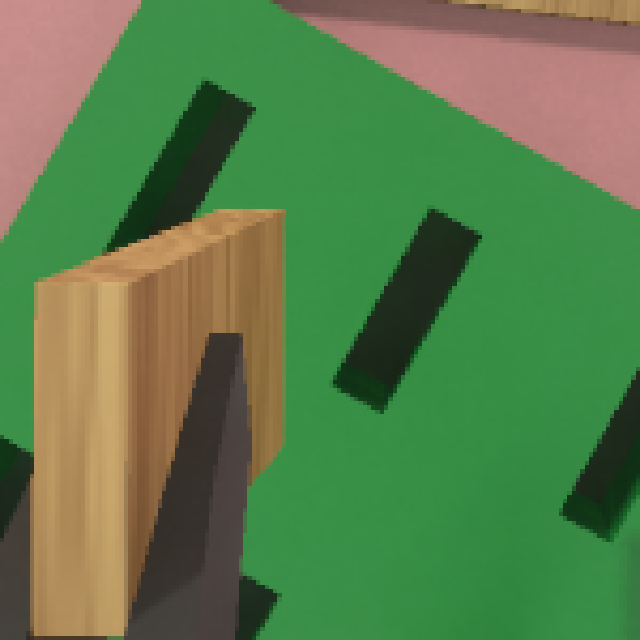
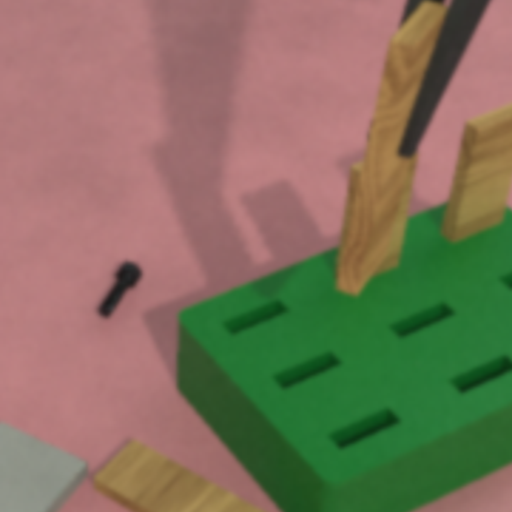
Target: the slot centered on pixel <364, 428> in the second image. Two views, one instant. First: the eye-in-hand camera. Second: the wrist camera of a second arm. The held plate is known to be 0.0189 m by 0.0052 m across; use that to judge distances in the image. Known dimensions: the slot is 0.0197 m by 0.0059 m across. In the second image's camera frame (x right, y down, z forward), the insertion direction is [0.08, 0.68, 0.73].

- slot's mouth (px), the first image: (179, 181)
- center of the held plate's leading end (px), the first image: (252, 327)
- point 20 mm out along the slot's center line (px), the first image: (151, 184)
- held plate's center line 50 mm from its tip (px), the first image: (135, 417)
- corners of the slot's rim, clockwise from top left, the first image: (203, 78), (256, 107), (154, 285), (101, 255)
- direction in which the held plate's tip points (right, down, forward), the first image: [0.00, 0.06, 1.00]
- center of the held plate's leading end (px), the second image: (361, 271)
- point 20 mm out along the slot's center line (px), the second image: (374, 374)
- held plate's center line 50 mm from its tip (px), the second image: (403, 90)
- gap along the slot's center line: 41 mm
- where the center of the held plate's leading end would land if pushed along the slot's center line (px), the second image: (343, 386)
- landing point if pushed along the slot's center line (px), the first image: (292, 296)

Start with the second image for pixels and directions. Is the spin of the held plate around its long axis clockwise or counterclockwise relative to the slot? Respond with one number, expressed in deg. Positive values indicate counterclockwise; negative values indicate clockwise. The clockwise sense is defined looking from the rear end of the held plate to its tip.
29

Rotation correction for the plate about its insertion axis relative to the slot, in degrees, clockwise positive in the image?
+29

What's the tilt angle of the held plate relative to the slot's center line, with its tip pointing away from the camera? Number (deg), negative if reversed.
-1

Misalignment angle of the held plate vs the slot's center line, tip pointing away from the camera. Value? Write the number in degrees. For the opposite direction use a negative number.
-1

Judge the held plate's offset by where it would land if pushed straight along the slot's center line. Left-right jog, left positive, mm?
-7 mm

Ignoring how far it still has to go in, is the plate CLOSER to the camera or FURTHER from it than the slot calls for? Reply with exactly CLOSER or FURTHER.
FURTHER

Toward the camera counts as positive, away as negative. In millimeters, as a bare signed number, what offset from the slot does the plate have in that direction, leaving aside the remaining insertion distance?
-14

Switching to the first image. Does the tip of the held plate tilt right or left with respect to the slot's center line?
right

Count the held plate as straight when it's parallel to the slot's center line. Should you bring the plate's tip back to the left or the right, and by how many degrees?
The left, 3°
